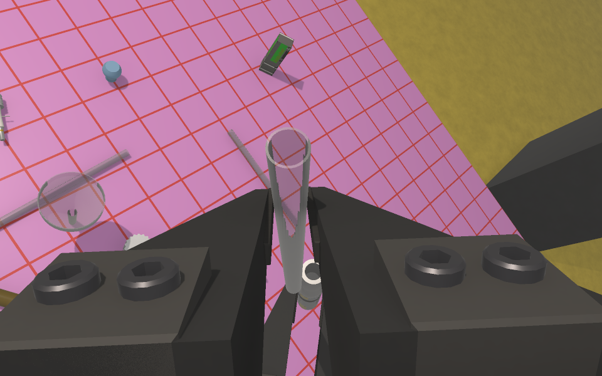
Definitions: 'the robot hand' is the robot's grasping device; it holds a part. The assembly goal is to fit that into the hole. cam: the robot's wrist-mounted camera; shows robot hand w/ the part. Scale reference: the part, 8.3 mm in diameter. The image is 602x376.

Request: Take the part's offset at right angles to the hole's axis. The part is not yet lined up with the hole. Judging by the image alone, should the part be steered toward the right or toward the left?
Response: Toward the right
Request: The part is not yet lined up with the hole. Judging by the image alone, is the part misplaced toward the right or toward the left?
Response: Toward the left
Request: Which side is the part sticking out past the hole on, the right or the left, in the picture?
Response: left
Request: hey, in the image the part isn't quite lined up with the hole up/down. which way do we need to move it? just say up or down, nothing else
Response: up
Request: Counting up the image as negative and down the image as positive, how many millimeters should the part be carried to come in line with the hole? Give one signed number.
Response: -10.4 mm
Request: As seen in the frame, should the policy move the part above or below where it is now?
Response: Above
